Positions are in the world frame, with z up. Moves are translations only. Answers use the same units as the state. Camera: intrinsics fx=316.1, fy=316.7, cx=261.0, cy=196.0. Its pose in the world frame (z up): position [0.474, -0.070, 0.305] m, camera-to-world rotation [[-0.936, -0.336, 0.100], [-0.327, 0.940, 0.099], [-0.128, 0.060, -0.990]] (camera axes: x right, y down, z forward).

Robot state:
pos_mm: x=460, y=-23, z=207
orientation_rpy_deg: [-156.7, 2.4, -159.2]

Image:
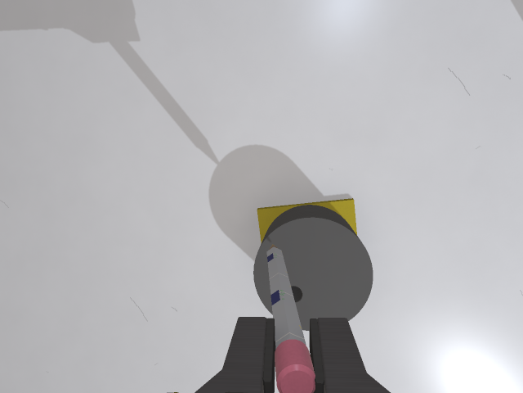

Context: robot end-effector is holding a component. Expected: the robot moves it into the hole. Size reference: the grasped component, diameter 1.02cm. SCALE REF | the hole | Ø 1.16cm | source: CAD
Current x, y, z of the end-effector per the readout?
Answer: x=460, y=-23, z=207
